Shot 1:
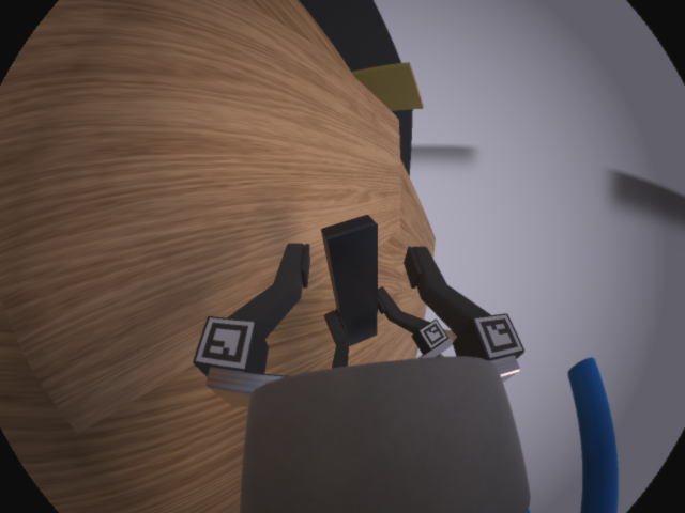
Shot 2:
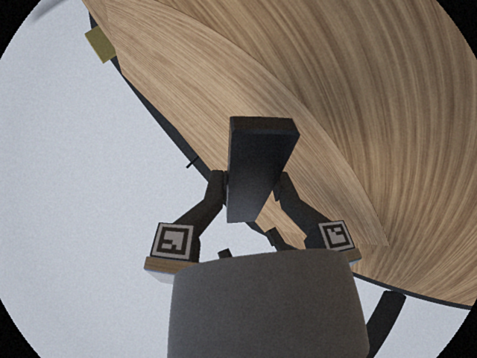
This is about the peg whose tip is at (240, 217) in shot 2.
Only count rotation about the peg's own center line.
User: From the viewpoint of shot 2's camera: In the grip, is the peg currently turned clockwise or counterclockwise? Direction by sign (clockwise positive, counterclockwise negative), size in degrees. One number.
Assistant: -5.0
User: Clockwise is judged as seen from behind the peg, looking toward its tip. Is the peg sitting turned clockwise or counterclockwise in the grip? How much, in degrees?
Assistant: counterclockwise, 5.0°
